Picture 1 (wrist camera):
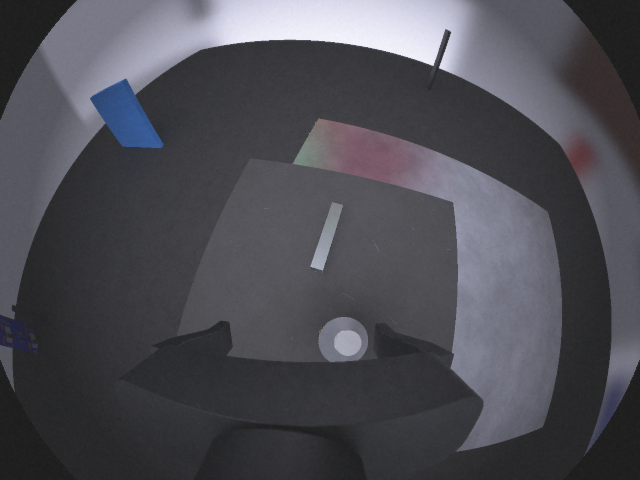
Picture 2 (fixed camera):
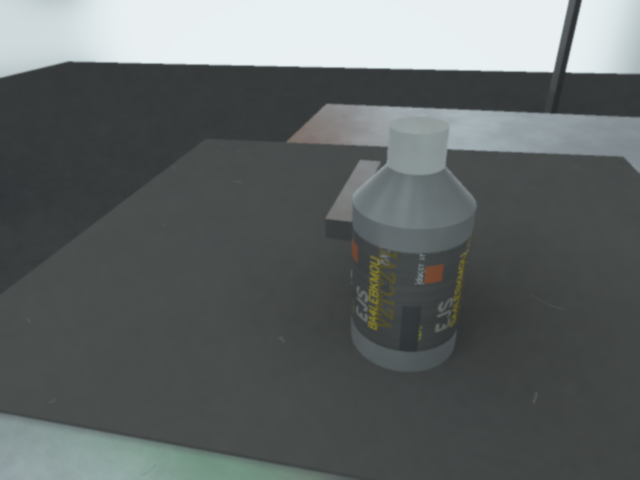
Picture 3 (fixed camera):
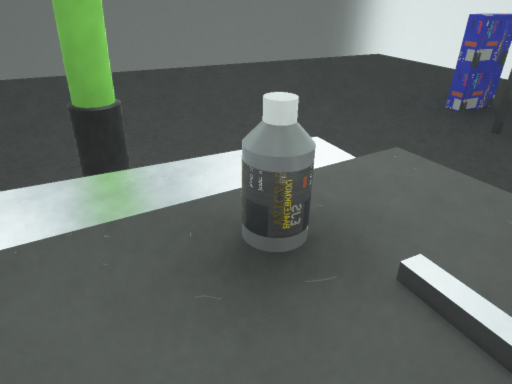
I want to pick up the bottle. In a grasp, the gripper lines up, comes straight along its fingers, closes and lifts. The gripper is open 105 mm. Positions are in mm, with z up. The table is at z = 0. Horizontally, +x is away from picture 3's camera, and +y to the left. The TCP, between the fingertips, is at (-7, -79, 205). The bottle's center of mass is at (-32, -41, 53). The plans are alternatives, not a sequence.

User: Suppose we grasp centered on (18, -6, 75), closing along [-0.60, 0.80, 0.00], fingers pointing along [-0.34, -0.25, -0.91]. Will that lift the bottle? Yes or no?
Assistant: No

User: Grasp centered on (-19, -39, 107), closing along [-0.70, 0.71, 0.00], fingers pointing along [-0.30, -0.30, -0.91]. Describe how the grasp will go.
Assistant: It's held firmly, and lifts cleanly.

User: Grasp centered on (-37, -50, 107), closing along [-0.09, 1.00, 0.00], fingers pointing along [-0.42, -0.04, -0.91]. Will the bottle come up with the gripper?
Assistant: Yes
